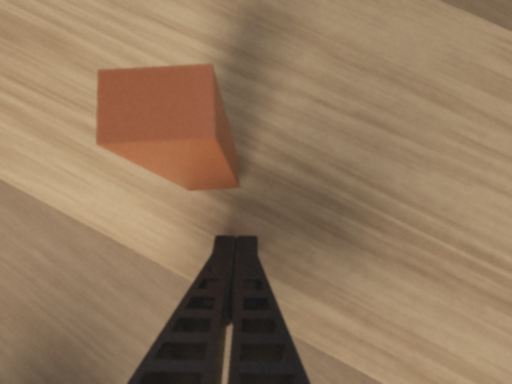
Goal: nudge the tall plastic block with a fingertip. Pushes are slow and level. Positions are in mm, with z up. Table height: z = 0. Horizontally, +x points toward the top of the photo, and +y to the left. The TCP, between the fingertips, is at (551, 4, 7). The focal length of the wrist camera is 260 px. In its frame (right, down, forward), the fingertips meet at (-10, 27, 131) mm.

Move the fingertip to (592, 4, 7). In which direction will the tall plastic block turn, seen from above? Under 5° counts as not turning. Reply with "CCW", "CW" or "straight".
CCW
